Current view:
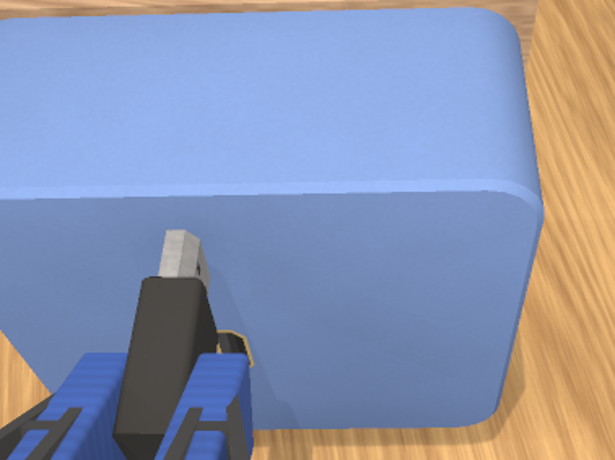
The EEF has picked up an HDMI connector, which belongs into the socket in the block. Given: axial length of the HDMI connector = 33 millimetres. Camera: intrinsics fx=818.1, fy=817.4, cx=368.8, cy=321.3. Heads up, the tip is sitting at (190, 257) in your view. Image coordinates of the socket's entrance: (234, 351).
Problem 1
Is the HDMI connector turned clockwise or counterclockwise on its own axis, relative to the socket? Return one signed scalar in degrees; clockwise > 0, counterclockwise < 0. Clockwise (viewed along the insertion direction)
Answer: 2
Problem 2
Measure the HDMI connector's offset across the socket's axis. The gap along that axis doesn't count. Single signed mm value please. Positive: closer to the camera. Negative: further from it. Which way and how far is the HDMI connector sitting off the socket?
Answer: 31.4
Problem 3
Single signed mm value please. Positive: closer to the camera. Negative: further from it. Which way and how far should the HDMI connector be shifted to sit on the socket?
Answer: -31.4
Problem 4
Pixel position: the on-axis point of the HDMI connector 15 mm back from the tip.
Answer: (177, 342)
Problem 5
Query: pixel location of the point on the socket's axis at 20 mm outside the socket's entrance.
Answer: (224, 451)
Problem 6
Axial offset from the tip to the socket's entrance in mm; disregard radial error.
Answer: 2.1 mm
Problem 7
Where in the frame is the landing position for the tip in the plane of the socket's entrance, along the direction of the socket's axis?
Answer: (192, 246)
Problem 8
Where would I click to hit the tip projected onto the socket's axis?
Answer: (233, 361)
